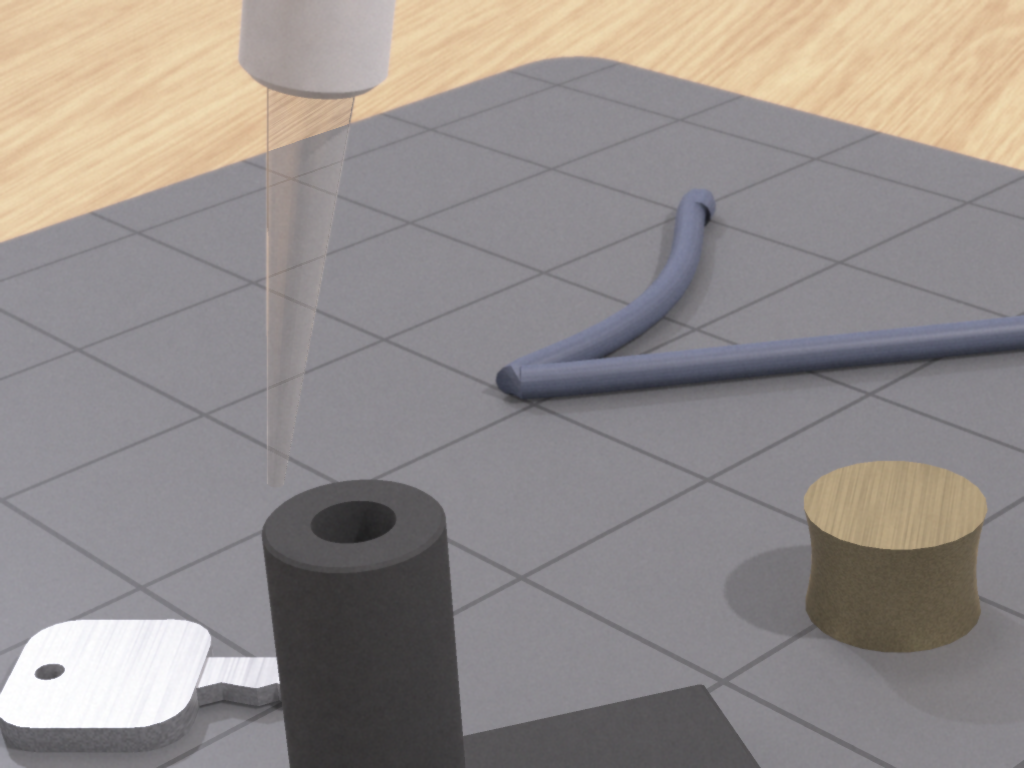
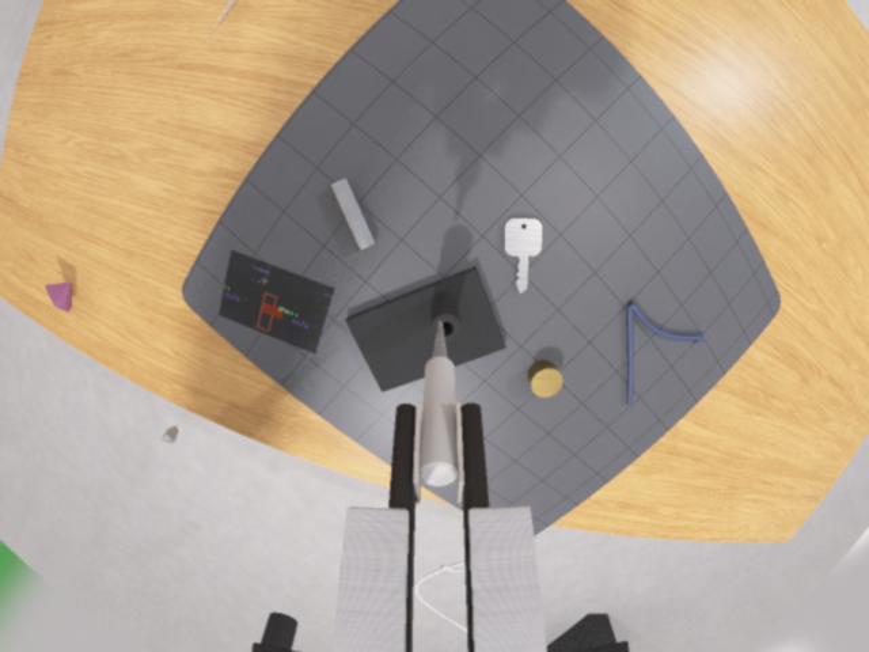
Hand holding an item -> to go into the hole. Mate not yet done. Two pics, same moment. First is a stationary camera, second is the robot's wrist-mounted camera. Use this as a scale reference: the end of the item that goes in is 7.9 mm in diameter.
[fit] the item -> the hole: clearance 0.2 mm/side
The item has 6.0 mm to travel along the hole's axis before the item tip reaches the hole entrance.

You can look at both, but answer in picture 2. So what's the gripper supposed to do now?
Swing the item's rear end 11° nearer to the camera, pivoting on its tip. Move the item 0.0030 m to the right and 0.0065 m further from the camera. Then push it straight in.
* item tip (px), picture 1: [275, 483]
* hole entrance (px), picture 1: [353, 521]
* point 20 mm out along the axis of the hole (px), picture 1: [334, 334]
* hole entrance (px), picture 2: [446, 329]
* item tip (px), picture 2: [440, 321]
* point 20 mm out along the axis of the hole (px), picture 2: [446, 342]
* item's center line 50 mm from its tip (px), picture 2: [439, 379]
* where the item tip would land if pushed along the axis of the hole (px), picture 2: [440, 318]
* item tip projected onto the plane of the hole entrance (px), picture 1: [281, 538]
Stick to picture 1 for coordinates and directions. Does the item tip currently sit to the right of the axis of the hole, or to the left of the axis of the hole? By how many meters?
left, 0.0070 m
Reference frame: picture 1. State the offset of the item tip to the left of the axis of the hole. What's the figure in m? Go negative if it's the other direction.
0.0070
